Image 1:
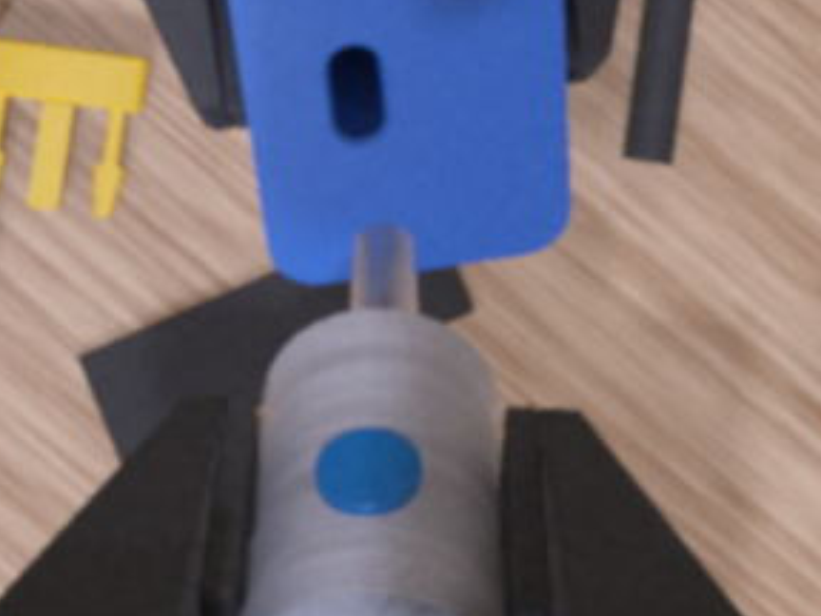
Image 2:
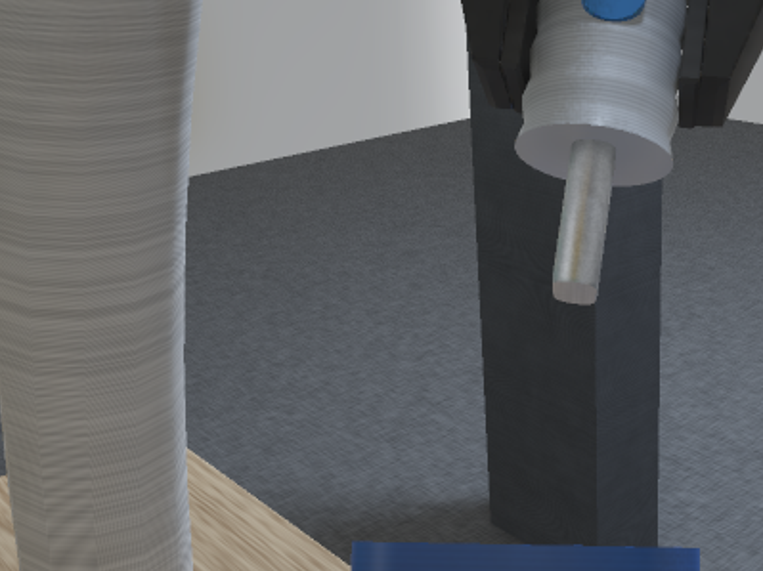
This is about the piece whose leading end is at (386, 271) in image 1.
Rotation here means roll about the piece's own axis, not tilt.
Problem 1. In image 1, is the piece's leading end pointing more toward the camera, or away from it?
away

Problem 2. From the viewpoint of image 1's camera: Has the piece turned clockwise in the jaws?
no
